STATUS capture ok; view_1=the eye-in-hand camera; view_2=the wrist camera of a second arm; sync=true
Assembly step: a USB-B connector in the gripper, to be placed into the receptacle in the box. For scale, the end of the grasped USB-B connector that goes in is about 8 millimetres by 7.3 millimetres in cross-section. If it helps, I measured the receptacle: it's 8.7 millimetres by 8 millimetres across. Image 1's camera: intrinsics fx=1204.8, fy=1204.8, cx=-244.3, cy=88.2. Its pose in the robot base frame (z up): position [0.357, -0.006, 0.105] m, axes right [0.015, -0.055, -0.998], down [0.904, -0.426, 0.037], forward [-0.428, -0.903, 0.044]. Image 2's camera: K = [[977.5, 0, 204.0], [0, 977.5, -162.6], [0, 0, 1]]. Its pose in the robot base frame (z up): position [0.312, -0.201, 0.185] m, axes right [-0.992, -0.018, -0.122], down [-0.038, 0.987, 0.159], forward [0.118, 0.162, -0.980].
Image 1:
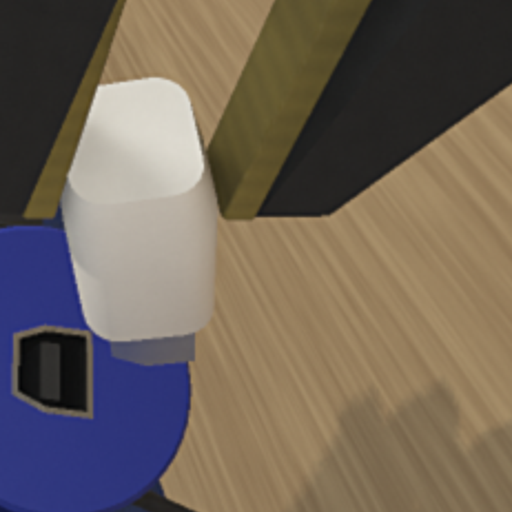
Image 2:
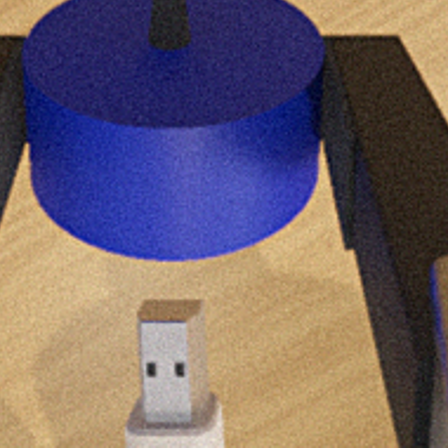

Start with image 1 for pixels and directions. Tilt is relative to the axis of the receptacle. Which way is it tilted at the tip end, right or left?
right
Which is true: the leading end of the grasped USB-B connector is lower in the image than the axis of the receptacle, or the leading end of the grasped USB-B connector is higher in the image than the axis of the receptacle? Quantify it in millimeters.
Lower, 1 mm
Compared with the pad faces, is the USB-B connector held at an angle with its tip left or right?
Right
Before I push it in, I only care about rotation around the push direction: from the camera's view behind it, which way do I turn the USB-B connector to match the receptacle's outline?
Clockwise
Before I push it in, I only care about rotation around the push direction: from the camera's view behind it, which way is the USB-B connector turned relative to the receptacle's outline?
Counterclockwise
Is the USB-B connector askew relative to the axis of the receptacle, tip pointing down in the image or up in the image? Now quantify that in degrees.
Down, 6°
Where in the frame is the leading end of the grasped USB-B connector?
x=146, y=325
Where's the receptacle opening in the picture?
x=52, y=369
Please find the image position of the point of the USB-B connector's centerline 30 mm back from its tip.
x=134, y=190
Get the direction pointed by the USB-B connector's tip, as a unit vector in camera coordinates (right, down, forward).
[0.30, 0.50, 0.81]
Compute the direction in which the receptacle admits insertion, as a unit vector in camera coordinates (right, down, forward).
[-0.09, 0.43, 0.90]
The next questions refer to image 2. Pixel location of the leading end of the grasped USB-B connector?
x=168, y=309
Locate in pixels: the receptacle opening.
x=171, y=160
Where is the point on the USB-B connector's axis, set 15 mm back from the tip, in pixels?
x=175, y=434
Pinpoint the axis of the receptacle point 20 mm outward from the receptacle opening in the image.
x=172, y=298
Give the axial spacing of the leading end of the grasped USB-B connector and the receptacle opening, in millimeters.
23 mm
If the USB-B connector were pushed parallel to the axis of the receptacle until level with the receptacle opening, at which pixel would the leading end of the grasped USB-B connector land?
x=166, y=151
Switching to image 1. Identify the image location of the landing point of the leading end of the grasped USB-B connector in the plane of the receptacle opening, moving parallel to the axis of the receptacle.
x=68, y=376
